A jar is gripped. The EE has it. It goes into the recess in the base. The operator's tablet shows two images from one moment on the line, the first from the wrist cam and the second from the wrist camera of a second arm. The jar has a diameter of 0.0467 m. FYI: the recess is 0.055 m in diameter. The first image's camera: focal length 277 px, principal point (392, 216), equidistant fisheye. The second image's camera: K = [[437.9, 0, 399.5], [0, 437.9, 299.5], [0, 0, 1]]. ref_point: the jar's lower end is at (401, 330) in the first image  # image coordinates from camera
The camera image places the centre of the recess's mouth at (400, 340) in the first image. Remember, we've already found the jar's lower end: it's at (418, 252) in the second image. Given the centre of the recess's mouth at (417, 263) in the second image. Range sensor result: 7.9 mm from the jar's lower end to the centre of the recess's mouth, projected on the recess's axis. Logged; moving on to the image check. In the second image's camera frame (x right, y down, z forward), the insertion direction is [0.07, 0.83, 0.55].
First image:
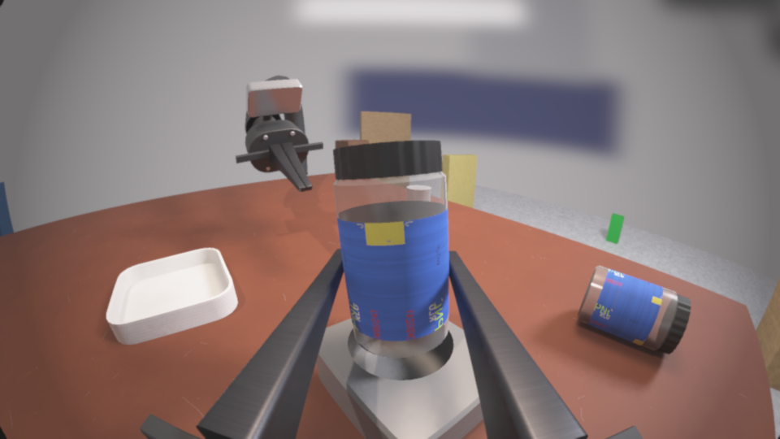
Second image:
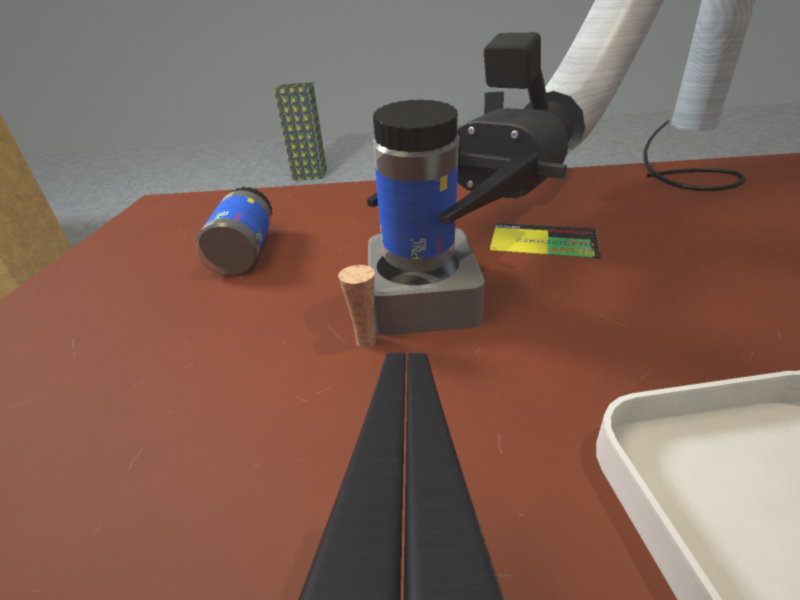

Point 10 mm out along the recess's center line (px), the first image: (401, 325)
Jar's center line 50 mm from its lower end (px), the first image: (393, 235)
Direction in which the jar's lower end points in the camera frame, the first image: [0.08, 0.98, 0.21]
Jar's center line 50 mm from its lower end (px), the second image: (416, 181)
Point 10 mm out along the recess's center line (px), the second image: (417, 250)
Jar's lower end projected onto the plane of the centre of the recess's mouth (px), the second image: (418, 262)
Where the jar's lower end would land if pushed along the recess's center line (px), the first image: (400, 342)
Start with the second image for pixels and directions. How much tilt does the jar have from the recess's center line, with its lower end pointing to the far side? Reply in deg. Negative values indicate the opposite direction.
7
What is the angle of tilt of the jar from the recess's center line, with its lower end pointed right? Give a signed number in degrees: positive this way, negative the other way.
-1
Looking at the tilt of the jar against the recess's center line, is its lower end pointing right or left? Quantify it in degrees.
Left, 1°
